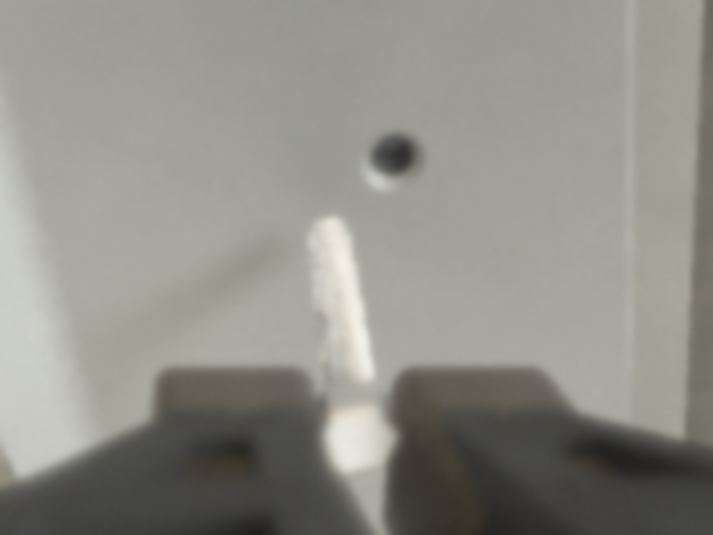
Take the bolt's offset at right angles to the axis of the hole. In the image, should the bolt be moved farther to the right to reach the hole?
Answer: Yes

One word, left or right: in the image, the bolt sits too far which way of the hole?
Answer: left

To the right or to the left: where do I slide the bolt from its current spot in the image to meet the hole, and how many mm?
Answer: To the right, 5 mm

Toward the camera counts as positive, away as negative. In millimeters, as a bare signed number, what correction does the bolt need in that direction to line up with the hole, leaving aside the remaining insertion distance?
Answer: 3
